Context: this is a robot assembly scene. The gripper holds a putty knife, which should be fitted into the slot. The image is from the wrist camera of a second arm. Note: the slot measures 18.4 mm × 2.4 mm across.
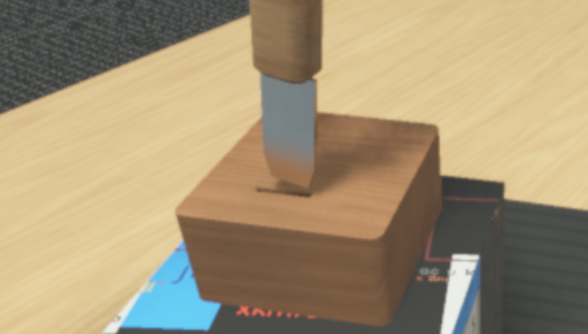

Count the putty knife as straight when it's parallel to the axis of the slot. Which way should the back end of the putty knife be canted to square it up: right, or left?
It should be canted left.

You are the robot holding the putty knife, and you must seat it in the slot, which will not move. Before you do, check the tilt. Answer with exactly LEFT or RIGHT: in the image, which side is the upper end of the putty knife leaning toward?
RIGHT

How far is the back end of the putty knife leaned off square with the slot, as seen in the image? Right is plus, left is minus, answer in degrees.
7°

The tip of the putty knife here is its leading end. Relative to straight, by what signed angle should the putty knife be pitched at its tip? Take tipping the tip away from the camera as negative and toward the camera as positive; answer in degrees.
+5°

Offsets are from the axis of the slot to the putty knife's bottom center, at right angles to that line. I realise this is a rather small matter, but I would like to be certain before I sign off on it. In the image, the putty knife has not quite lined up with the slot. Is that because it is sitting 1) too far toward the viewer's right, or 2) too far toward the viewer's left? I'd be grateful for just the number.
1

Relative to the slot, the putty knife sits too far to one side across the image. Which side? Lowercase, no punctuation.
right

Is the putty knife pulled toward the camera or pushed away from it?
pulled

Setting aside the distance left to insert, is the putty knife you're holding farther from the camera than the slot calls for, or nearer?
Nearer

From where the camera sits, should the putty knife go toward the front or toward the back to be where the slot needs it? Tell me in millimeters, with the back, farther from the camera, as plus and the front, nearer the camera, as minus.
+1.9 mm

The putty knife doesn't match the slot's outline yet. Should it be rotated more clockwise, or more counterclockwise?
It should be rotated more counterclockwise.
